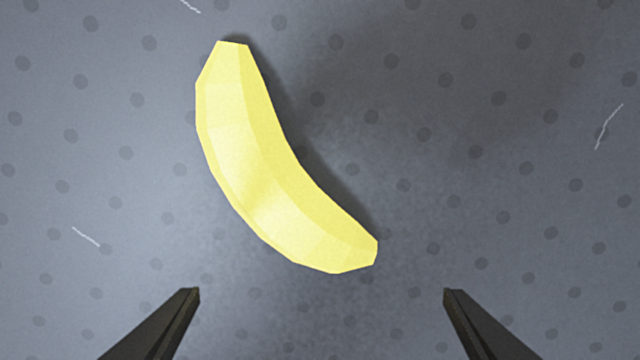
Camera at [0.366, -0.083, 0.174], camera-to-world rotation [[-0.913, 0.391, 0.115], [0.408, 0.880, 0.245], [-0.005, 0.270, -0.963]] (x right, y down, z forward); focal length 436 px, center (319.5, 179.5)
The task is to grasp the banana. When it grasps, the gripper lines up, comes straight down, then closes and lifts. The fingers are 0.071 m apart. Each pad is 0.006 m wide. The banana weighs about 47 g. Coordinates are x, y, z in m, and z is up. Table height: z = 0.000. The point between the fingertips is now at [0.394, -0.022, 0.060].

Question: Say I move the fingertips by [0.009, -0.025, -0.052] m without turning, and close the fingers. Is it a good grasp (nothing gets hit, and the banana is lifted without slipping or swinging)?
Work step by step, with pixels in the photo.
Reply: Open fingertips: [185, 182] and [365, 183]
Their height above the table: 0.009 m
Way in: clear.
The fingers overlap it by 0.018 m from their tips.
Width at the pads: 0.040 m
Once gripped, the pads press on it about 15° from head-on.
Weight: about 47 g
Center of mass: [275, 179], 0.003 m horizontally from the middle of where it's gripped
The pads can hold that.
Answer: Yes.

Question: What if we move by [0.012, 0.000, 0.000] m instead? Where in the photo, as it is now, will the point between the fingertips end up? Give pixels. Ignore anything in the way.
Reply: [283, 310]

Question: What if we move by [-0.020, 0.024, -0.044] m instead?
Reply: [392, 269]

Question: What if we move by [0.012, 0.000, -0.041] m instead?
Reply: [293, 250]

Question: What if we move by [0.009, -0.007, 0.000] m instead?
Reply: [284, 285]

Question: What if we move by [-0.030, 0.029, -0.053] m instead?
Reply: [414, 260]

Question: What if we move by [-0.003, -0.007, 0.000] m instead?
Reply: [319, 271]

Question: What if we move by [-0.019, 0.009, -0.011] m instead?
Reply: [386, 279]
